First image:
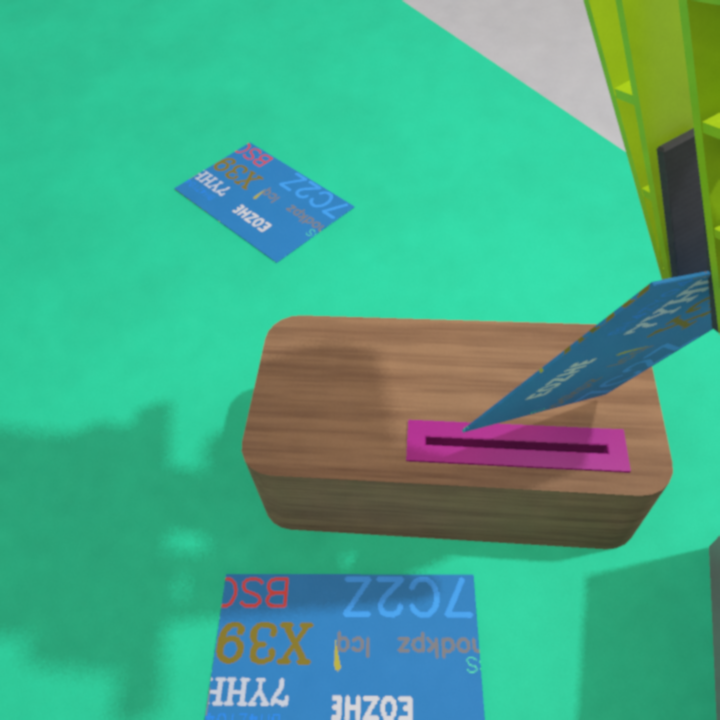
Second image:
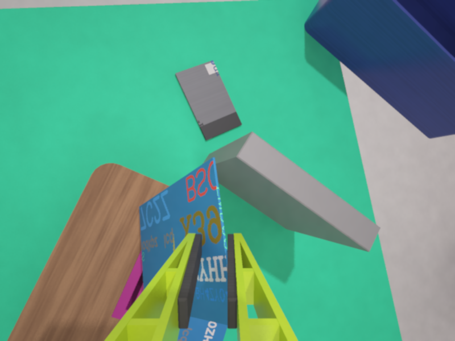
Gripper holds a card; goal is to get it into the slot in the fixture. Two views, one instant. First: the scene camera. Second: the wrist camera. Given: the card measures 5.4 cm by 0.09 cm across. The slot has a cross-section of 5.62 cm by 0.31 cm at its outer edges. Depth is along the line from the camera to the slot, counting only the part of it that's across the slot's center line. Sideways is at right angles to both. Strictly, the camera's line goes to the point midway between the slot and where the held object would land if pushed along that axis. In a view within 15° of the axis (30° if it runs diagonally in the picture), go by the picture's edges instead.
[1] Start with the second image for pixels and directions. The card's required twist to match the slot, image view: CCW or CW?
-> CW
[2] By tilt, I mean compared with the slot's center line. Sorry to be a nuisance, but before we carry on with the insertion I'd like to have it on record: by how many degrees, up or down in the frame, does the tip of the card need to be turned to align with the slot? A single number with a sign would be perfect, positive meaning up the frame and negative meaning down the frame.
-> +14°
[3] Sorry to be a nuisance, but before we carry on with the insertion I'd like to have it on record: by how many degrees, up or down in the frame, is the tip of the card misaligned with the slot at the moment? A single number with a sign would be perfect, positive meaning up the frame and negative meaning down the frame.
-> -14°
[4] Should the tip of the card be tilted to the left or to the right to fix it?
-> The tip should be tilted to the right.
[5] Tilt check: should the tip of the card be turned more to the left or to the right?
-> right
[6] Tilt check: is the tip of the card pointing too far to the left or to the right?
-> left
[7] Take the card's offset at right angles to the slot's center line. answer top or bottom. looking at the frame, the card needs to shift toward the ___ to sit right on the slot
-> bottom
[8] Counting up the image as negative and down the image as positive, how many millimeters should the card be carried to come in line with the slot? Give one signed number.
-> +7.9 mm
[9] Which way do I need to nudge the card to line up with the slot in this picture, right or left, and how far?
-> Right, 3.9 mm
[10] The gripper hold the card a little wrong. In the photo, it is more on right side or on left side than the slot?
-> Left side
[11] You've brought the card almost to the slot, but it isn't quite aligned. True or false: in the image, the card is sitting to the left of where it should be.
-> True
